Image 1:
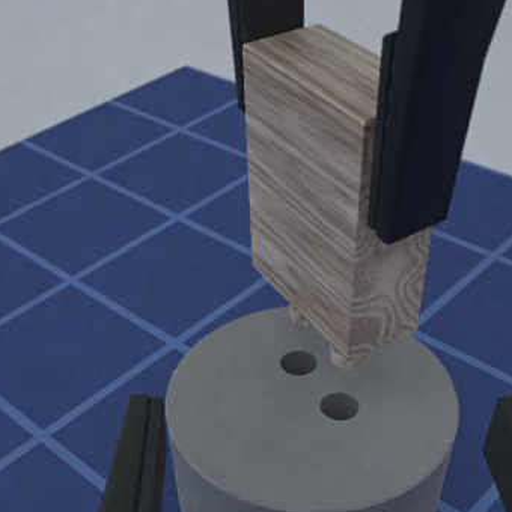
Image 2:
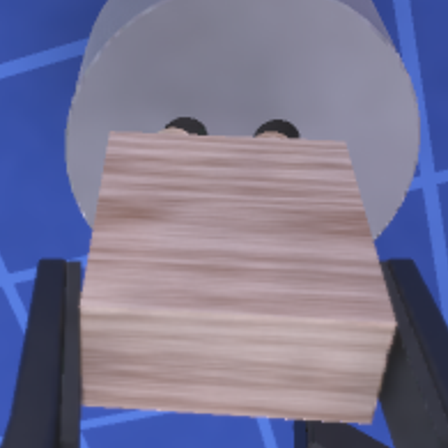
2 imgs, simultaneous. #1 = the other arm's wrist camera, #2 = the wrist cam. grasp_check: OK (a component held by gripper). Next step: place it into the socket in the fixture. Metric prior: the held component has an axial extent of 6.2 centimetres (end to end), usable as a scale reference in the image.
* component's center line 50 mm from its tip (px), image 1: (336, 133)
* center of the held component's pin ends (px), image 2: (220, 149)
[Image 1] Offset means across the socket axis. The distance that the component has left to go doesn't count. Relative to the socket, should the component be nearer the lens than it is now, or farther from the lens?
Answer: Nearer
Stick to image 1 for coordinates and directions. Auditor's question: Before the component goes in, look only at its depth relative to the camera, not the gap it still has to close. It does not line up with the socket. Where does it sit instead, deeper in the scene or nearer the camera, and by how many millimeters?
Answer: Deeper in the scene, 4.0 mm
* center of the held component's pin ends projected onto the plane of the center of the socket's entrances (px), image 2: (219, 123)
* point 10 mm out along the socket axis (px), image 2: (232, 163)
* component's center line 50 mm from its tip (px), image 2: (227, 312)
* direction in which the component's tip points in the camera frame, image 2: [0.09, -0.59, 0.81]
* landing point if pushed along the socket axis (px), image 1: (325, 373)
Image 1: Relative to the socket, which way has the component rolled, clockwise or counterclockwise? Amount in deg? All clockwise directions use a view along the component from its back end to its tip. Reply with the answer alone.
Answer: clockwise, 1°
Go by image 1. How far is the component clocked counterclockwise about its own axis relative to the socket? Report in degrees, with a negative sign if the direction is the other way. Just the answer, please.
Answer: -1
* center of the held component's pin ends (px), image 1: (327, 337)
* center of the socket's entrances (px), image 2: (230, 140)
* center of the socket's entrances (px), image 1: (318, 383)
